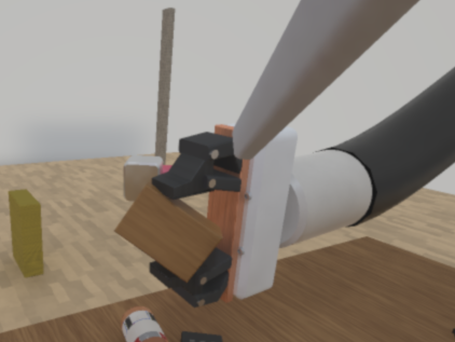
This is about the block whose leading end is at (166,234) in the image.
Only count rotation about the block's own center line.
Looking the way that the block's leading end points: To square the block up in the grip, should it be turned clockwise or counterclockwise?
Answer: clockwise
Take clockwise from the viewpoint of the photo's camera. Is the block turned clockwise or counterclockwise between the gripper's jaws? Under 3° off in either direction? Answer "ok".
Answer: clockwise
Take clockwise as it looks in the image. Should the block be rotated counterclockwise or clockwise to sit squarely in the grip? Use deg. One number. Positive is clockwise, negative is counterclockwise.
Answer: -32
